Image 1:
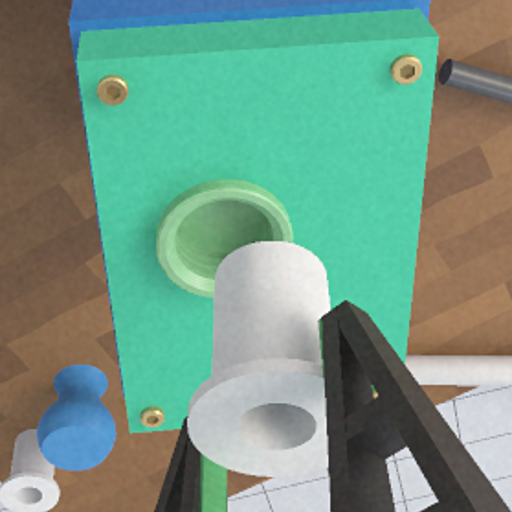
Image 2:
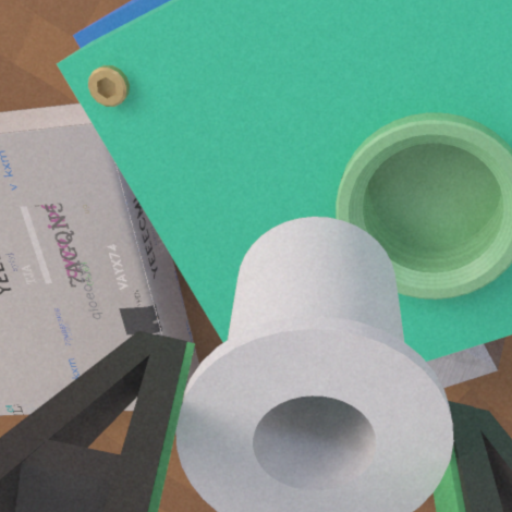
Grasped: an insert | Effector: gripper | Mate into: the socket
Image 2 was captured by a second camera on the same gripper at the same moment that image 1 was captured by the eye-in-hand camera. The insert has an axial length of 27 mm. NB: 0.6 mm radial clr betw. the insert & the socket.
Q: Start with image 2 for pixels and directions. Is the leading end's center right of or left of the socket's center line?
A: Left

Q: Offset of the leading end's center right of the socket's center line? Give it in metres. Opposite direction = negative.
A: -0.0121

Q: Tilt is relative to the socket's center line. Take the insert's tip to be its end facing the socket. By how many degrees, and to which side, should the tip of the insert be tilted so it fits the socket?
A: 8.3° to the right

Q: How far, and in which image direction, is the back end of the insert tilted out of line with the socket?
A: 8.3° to the right
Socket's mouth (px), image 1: (225, 246)
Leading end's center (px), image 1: (270, 281)
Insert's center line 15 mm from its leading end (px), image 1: (273, 356)
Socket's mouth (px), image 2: (431, 215)
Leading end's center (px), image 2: (316, 288)
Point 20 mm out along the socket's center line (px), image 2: (425, 285)
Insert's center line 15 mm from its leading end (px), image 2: (315, 365)
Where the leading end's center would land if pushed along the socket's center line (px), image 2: (342, 206)
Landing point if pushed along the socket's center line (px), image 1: (254, 198)
